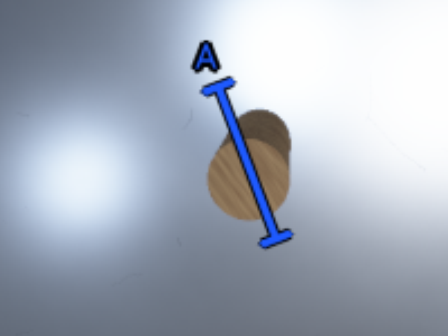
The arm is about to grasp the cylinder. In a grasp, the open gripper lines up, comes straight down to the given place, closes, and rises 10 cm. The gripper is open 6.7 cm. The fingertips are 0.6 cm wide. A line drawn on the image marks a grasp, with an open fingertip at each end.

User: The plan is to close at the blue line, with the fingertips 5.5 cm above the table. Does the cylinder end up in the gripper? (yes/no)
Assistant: yes
